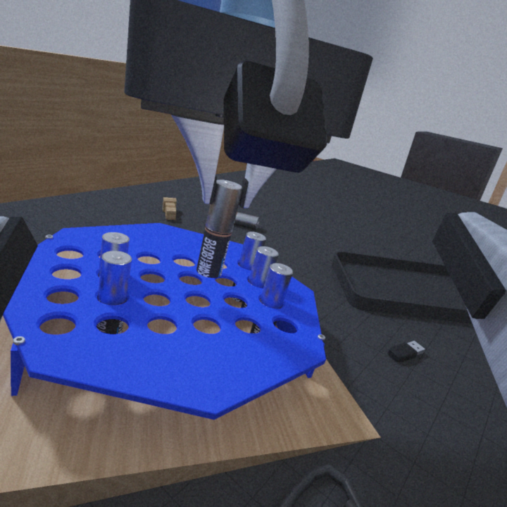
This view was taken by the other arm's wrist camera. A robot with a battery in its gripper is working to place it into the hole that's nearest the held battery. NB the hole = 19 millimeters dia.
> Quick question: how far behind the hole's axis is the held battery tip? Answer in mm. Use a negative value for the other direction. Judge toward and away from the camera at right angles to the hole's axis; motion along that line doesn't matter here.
1
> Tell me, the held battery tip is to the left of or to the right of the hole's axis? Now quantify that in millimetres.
right, 3 mm
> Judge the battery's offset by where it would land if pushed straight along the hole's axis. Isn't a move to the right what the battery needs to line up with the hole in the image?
No
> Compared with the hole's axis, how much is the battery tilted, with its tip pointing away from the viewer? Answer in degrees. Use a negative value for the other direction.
0
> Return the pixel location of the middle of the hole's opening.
(198, 298)
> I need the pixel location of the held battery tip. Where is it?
(208, 271)
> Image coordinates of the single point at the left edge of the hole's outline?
(185, 295)
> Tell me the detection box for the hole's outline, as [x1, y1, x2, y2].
[185, 291, 211, 305]
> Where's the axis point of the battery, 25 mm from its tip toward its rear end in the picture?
(216, 240)
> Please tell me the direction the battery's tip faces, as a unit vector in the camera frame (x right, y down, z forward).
[-0.25, 0.89, 0.39]
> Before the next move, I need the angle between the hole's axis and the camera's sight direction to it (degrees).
58°
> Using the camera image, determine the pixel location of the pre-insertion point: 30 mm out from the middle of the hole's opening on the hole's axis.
(206, 262)
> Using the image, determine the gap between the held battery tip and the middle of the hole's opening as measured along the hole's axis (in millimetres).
23 mm
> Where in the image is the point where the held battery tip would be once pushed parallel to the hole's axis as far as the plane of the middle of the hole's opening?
(202, 298)
